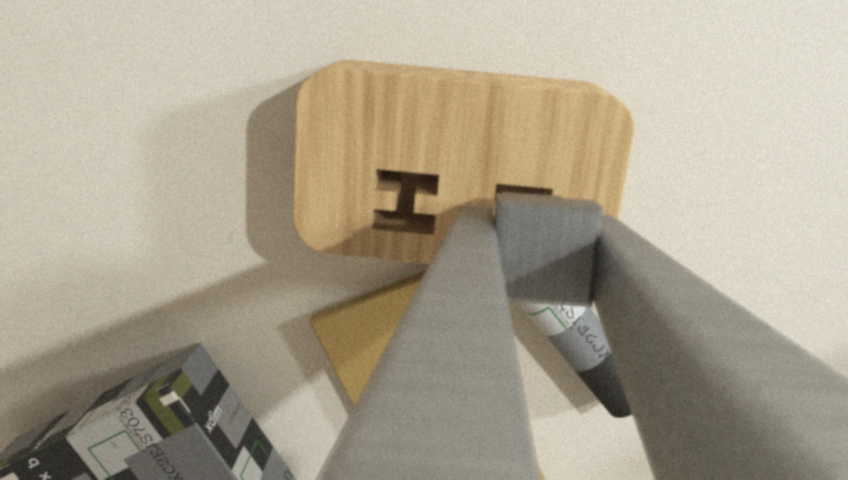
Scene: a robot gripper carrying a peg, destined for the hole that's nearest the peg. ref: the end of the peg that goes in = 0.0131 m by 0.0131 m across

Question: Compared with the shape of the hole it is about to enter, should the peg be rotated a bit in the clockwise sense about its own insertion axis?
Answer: Yes

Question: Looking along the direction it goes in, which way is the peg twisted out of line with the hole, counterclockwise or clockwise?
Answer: It's twisted 2° counterclockwise out of line.

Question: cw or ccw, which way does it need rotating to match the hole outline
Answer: cw

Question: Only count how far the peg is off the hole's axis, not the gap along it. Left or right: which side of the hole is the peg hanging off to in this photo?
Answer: right

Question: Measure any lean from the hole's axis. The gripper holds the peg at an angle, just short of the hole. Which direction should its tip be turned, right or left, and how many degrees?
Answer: Right, 2 degrees

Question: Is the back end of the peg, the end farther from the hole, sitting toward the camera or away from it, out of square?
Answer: Toward the camera
